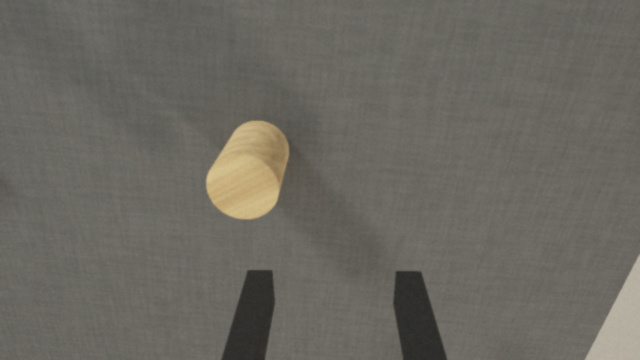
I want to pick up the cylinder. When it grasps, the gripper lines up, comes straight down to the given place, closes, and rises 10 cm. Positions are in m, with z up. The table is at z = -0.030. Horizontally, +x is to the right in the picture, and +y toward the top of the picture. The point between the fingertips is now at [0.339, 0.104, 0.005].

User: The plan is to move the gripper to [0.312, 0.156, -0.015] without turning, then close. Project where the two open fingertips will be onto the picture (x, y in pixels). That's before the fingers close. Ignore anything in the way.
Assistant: [195, 120] and [317, 119]

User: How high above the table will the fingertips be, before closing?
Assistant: 0.015 m

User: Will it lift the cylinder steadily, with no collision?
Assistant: No
